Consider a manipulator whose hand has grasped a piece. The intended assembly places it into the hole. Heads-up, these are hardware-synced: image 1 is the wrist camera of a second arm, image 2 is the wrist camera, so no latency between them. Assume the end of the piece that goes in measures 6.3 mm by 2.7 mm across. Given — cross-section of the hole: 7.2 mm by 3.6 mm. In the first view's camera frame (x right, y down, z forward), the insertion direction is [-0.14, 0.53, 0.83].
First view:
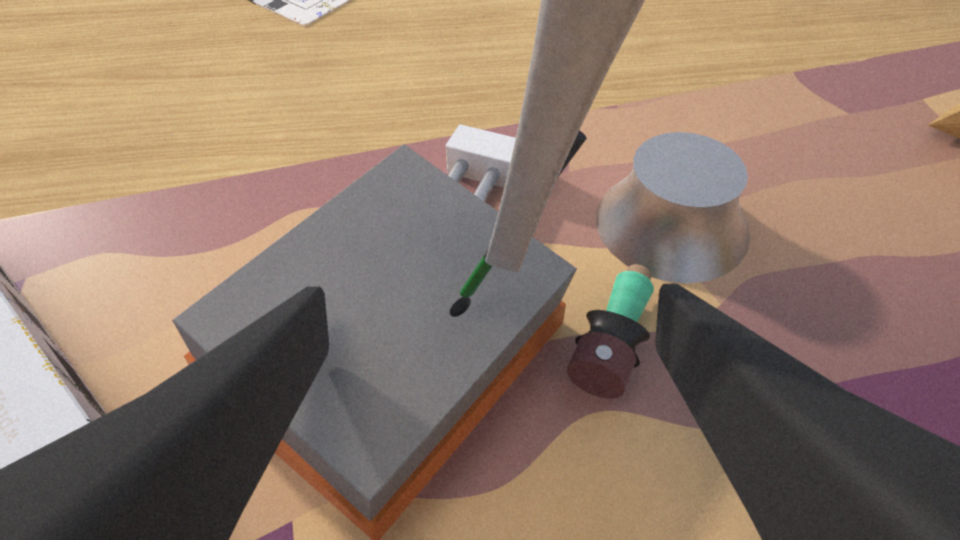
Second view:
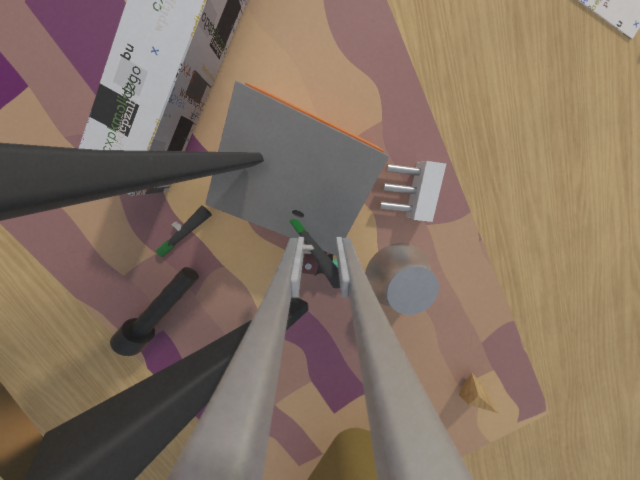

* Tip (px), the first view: [466, 292]
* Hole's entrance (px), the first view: [460, 306]
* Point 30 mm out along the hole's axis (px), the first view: [477, 236]
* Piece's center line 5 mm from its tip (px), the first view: [477, 276]
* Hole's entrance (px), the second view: [298, 213]
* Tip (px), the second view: [294, 221]
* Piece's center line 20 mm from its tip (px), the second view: [312, 245]
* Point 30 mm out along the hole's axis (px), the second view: [292, 236]
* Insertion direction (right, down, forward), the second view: [0.00, -0.43, 0.90]
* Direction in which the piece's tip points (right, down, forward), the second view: [-0.48, -0.60, 0.64]
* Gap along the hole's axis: 9.2 mm
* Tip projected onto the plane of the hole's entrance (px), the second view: [296, 215]
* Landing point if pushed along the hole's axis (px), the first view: [462, 311]
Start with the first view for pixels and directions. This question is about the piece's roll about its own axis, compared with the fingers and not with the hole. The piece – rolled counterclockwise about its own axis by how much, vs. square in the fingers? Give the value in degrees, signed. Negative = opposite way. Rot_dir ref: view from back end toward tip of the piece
-29
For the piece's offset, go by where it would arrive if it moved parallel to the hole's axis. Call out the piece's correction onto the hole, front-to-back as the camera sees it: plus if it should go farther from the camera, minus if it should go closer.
+1.2 mm
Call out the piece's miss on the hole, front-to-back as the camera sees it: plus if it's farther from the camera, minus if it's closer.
-1.2 mm
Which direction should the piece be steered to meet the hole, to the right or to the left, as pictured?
It should be steered to the left.
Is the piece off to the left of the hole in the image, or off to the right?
It's off to the right.
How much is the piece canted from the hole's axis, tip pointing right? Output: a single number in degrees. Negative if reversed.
-18
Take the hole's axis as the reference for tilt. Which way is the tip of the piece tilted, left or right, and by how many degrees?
Left, 18 degrees
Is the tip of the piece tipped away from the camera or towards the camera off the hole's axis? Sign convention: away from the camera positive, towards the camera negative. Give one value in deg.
-29
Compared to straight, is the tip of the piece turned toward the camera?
Yes
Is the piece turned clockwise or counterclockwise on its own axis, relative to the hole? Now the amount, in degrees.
1 degree clockwise
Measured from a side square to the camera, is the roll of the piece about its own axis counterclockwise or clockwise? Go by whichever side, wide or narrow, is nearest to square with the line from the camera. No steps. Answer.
Clockwise
